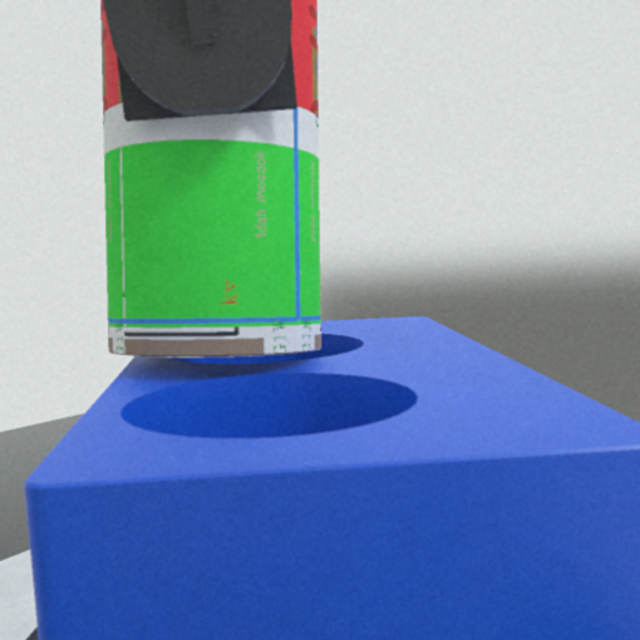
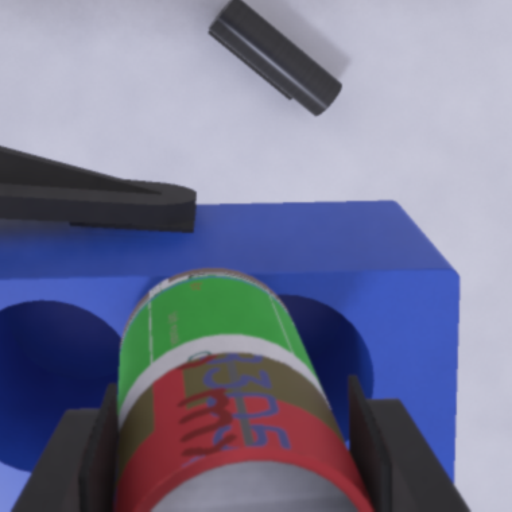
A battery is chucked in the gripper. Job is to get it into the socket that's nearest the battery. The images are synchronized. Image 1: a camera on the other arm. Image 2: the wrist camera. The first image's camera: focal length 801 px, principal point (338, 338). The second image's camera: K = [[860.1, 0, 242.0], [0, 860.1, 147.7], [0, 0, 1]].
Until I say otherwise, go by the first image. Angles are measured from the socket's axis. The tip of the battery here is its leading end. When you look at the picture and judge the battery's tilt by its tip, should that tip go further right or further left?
The tip should go further right.
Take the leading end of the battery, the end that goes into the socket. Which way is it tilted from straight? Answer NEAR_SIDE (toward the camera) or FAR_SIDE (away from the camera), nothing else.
NEAR_SIDE
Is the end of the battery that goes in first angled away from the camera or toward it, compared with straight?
toward
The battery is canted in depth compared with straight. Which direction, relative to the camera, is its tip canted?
Toward the camera
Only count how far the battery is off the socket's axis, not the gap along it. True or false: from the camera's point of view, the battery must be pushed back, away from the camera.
True
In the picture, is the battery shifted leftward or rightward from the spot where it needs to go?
It's shifted leftward.
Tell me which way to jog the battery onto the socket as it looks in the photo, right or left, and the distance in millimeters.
Right, 8 millimeters
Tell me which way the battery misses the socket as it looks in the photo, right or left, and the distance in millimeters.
Left, 8 millimeters
